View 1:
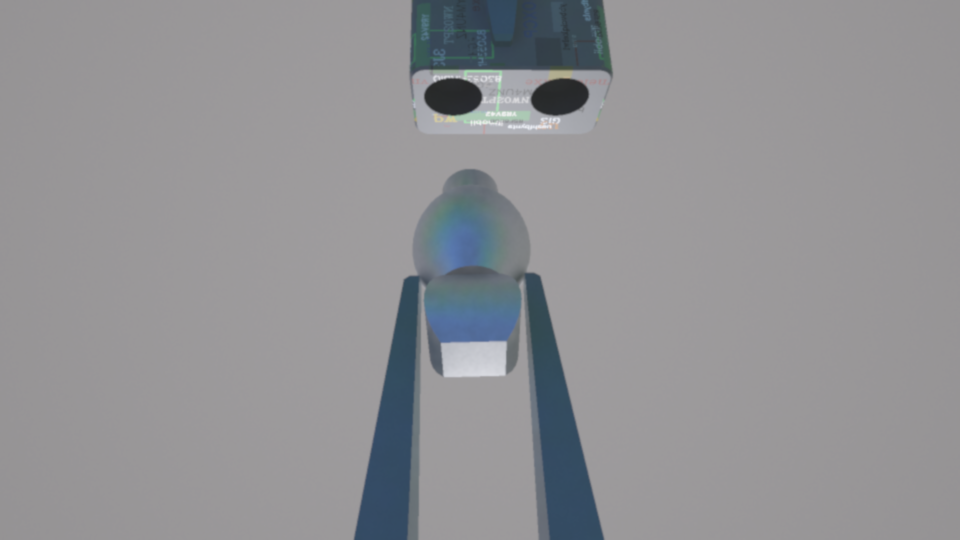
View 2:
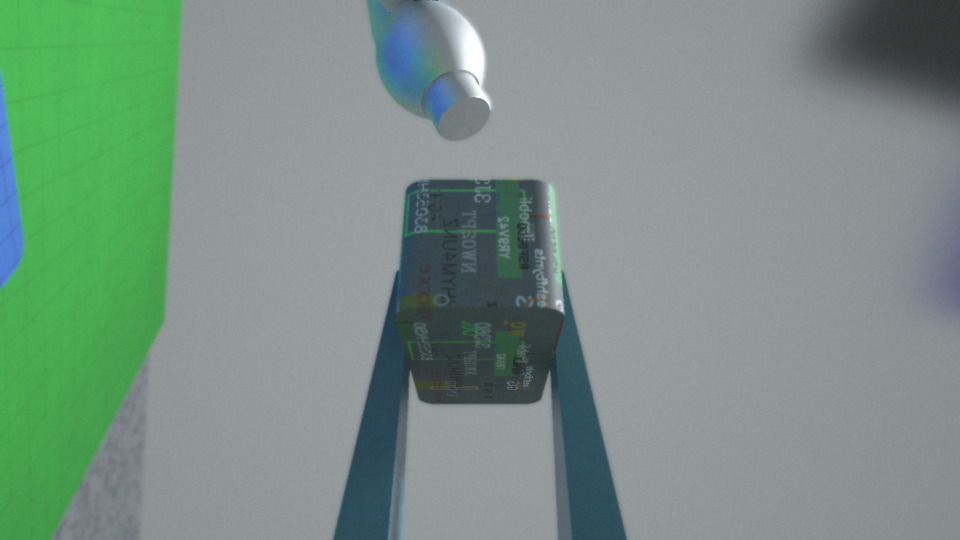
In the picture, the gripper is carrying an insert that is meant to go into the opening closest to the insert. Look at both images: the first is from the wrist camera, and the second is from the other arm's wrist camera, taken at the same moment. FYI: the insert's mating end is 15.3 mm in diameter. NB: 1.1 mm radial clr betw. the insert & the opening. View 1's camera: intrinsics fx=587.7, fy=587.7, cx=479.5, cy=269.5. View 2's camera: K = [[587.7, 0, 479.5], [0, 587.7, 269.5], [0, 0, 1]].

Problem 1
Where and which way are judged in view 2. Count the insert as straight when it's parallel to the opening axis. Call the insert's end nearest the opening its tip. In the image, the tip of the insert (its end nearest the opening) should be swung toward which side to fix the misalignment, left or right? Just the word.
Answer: left
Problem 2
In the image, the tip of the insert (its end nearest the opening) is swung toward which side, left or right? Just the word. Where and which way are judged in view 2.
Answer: right
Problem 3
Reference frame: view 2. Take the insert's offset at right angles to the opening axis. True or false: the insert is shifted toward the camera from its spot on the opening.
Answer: False
